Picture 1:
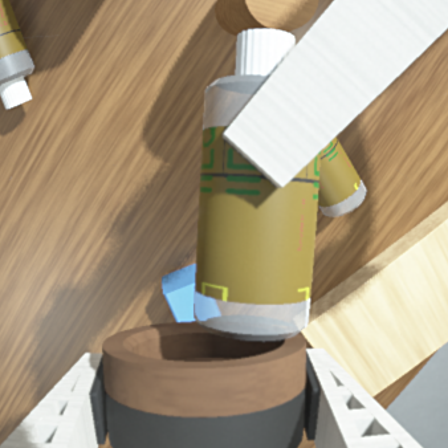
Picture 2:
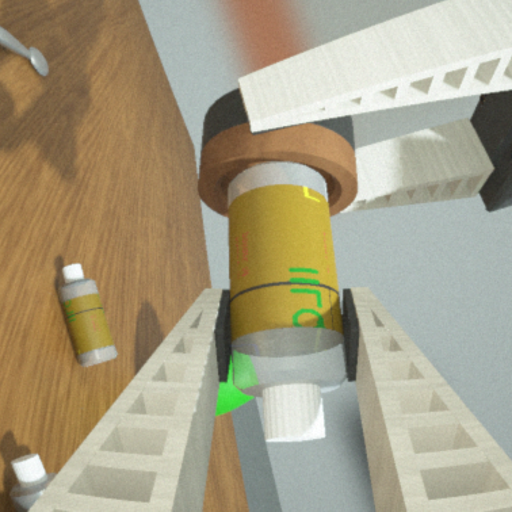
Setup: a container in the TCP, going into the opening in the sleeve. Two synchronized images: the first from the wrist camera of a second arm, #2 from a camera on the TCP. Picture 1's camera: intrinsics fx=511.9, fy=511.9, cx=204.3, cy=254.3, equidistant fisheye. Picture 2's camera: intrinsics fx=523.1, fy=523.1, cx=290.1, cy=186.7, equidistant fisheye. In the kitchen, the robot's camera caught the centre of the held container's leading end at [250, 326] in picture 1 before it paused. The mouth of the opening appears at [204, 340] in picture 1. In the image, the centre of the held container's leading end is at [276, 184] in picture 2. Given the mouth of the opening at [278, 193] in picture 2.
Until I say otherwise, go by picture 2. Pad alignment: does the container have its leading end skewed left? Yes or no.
Yes
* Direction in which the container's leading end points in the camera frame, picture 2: [-0.07, -0.84, 0.53]
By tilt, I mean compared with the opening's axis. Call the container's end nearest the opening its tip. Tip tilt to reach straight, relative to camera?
4° toward the camera.
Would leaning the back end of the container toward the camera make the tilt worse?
Yes
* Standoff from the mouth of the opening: 3 mm
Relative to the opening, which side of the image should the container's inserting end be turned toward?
Right
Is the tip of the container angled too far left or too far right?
Too far left
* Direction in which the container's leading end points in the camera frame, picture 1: [-0.05, 0.99, 0.12]
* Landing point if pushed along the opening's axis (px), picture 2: [276, 175]
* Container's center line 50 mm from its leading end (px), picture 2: [289, 360]
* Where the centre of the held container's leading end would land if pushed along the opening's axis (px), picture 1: [250, 338]
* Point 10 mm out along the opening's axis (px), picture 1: [203, 299]
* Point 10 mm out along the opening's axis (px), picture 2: [278, 223]
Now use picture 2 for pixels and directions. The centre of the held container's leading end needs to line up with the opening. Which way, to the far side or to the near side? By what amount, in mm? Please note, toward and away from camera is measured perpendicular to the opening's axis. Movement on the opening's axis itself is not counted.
Far side, 11 mm
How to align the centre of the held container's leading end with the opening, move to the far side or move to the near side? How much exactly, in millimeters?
Far side, 11 mm
